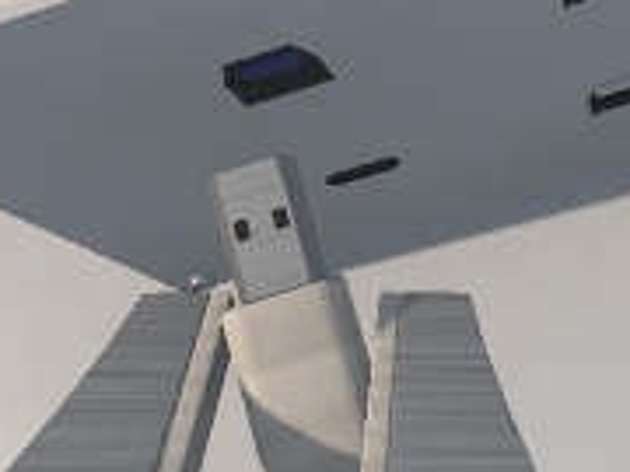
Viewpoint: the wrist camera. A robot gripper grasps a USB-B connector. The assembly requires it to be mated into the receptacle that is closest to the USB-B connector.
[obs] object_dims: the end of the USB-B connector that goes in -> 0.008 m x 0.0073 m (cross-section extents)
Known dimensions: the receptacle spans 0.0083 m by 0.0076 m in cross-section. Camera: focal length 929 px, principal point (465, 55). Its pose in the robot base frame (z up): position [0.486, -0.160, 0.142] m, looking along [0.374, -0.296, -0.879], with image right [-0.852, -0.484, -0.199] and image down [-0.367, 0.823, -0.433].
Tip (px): (250, 167)
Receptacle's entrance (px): (274, 74)
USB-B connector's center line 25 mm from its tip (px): (324, 435)
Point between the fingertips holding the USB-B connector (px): (309, 306)
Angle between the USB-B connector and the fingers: 49°
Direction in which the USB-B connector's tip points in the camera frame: [-0.31, -0.93, 0.18]
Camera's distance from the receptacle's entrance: 9.3 cm
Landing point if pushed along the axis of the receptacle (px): (239, 85)
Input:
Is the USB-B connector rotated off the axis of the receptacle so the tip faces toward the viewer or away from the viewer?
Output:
Toward
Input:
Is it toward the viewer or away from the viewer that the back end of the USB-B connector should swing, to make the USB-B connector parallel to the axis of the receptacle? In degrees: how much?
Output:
Toward, 16°
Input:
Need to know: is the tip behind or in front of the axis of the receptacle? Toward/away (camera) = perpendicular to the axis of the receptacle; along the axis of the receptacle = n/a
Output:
Behind
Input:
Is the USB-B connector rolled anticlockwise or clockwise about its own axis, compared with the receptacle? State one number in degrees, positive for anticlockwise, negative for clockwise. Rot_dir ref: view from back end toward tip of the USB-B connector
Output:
-12
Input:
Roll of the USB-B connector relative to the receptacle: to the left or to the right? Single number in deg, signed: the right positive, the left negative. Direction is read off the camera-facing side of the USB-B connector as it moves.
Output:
+12
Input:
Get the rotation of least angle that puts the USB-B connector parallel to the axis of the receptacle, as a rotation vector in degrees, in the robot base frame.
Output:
[13, 12, -2]
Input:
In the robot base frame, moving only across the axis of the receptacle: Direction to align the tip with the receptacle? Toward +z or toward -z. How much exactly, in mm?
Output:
-z, 0.1 mm
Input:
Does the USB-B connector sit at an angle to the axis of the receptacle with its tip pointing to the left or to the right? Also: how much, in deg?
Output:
Left, 7°
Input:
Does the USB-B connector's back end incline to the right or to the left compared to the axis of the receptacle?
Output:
Right
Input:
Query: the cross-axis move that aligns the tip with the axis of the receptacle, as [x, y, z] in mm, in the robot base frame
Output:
[-2.6, -2.5, -0.1]
